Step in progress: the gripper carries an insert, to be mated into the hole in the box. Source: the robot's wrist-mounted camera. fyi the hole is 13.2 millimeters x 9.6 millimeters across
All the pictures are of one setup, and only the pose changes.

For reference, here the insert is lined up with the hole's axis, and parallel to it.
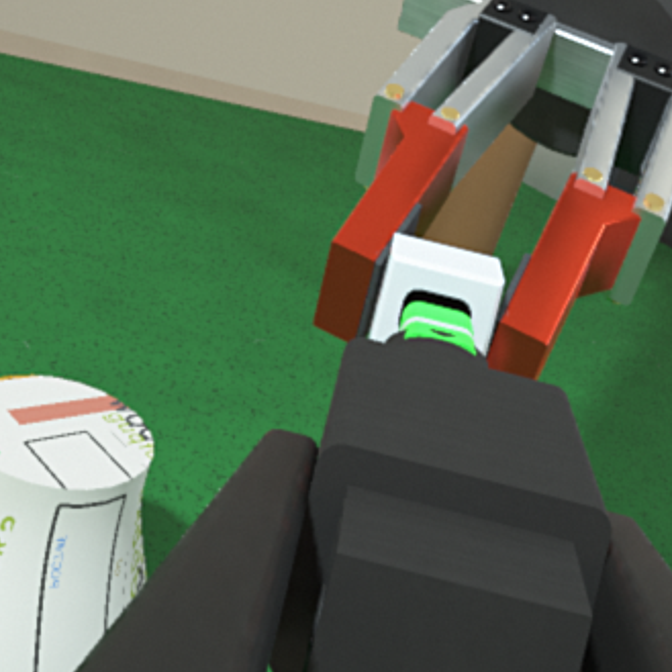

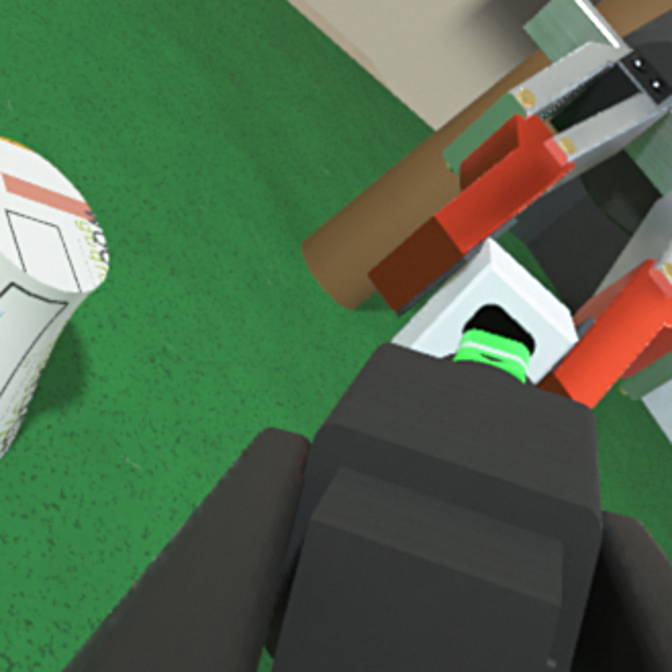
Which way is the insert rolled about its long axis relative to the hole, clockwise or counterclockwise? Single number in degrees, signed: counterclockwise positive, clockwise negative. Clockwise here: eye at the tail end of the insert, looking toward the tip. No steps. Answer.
+29

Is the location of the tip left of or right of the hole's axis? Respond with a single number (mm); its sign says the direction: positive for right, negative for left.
-1.6

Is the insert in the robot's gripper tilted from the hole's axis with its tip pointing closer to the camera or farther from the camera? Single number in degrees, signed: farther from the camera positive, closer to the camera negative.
+7

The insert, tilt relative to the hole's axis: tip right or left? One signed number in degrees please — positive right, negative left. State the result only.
+6

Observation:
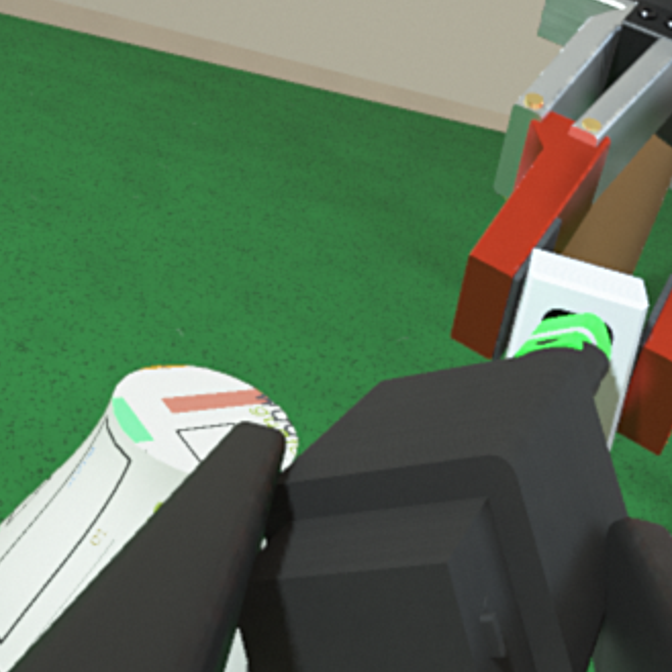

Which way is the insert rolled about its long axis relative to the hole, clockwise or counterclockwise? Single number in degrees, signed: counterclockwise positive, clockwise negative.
+31

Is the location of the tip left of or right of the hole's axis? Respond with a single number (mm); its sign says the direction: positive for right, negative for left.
-0.1

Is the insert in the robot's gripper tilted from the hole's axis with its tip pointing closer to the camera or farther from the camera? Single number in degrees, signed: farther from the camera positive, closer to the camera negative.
0

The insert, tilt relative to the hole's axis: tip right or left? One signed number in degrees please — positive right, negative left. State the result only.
+13

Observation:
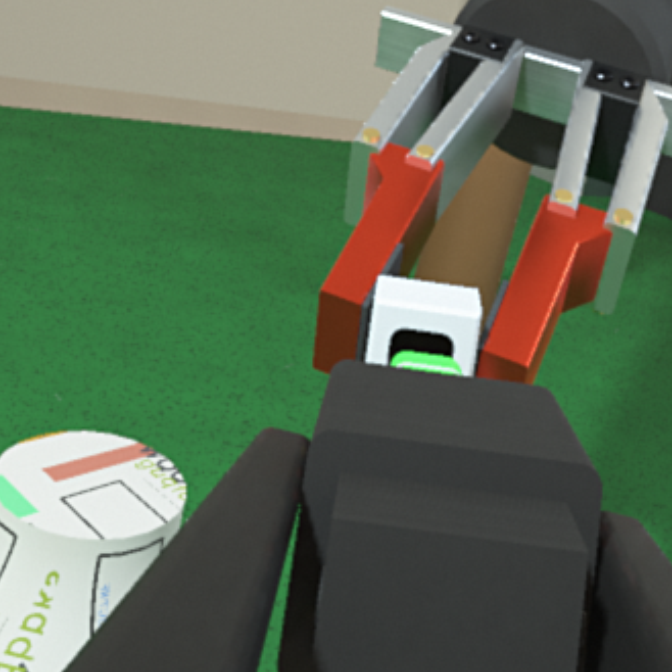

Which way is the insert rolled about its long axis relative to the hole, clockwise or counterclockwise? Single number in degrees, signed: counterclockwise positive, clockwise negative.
0

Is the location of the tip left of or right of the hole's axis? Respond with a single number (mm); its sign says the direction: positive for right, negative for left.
+0.8

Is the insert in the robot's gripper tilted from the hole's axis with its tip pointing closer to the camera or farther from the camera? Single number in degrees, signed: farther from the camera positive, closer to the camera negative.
+8

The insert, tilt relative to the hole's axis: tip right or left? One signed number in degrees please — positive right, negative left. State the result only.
-1

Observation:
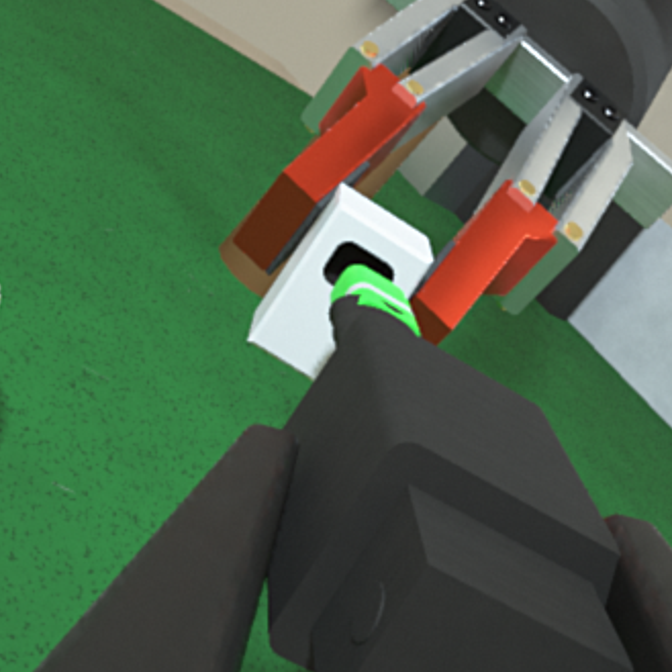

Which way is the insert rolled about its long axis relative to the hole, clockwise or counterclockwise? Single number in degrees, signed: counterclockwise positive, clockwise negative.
0

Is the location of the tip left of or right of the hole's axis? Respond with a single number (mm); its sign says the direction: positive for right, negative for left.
+1.4

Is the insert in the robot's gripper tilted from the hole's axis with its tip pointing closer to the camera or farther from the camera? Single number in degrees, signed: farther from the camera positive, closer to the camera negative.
-3

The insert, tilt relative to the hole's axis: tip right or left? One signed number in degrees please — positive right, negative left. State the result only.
-6

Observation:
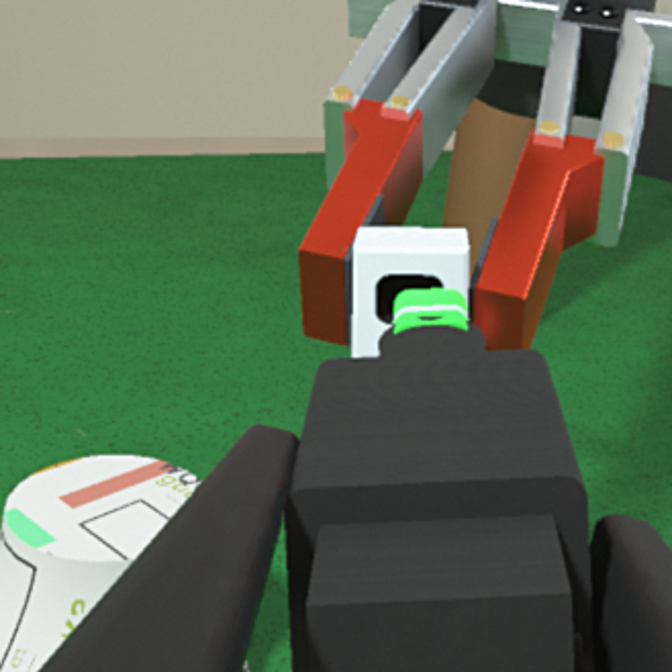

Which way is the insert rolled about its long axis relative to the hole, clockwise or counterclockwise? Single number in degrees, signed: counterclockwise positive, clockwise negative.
+3

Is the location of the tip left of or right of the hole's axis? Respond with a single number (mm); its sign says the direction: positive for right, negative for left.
+4.0

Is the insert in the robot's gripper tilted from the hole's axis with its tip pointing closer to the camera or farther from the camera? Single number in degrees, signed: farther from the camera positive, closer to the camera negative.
-4

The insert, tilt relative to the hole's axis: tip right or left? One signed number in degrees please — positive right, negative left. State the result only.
-1

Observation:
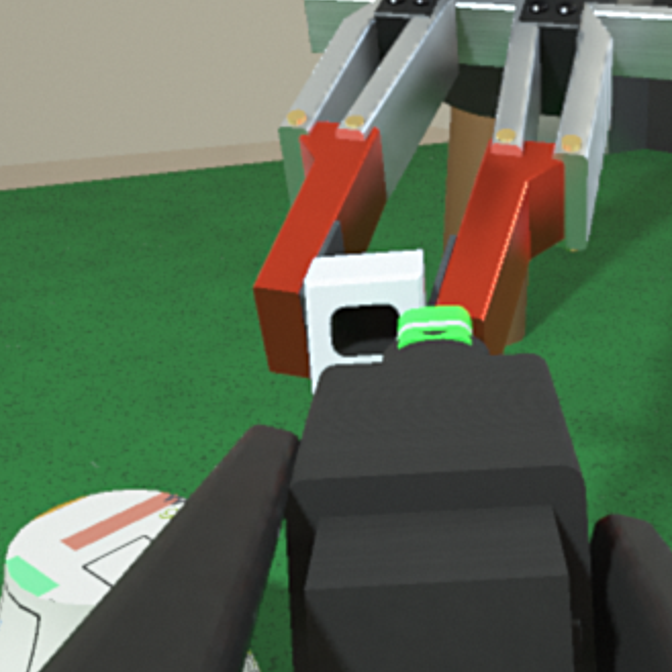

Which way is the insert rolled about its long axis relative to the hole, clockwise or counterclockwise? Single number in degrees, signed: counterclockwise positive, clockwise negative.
-1

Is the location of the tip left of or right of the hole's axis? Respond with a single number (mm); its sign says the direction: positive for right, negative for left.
+12.6

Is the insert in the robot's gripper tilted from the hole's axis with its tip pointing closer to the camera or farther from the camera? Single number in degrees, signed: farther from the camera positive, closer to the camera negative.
0

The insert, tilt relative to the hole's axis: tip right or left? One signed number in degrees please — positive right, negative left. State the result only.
0

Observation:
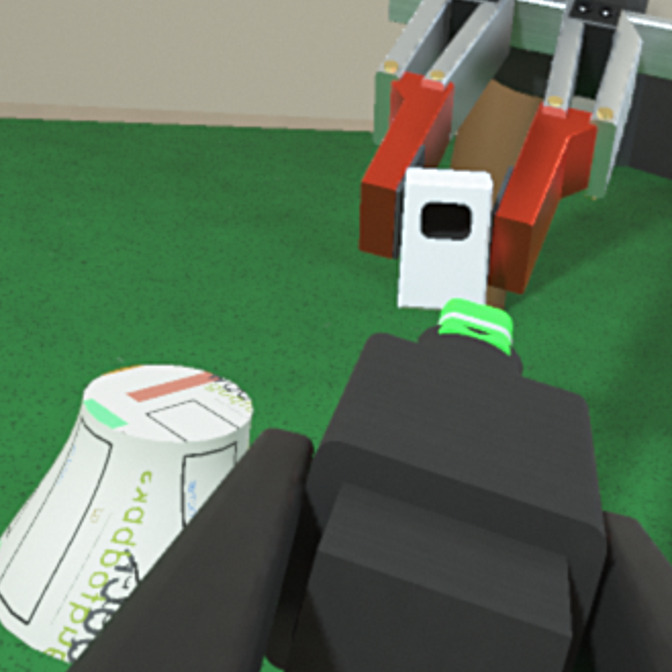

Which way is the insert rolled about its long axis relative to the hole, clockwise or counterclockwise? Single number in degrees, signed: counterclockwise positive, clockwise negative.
-12

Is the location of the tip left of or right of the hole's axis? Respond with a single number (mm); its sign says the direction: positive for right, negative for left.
+3.9

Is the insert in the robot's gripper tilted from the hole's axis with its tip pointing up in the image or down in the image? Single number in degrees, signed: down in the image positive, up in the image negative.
-1

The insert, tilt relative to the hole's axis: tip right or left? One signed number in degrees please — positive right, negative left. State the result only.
+6
